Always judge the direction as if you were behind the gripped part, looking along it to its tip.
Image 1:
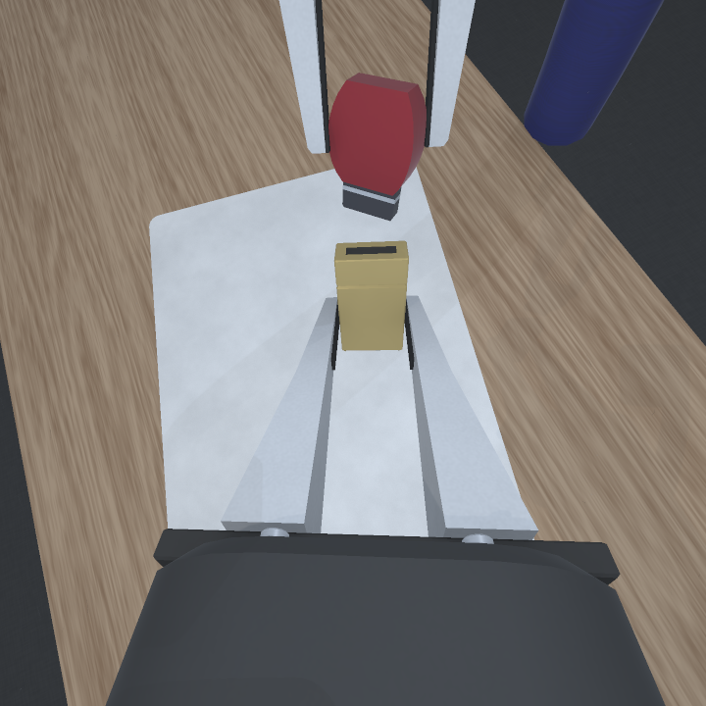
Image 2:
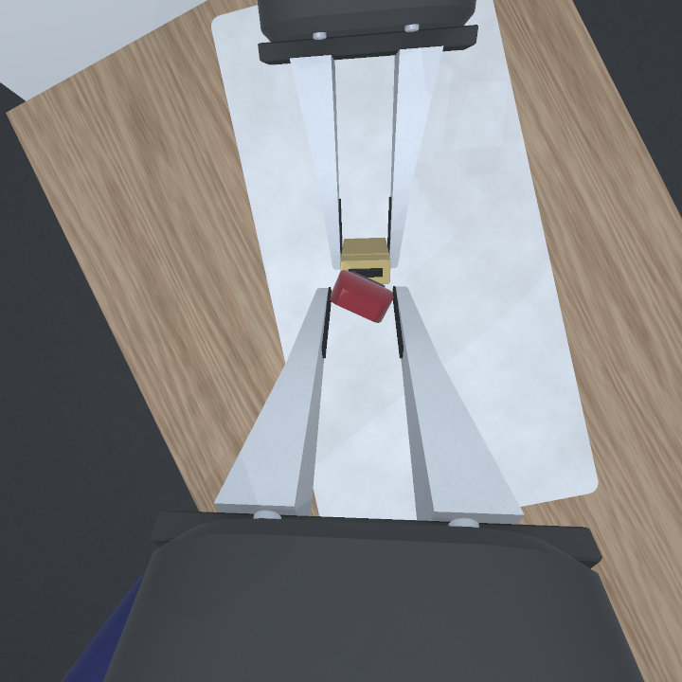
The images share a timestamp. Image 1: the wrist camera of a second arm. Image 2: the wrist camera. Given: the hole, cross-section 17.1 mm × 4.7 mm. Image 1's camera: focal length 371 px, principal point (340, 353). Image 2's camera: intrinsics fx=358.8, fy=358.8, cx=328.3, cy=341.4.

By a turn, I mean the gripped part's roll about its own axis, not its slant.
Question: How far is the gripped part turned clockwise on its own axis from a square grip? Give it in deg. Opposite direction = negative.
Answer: 25

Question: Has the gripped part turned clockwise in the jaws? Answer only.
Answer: Yes
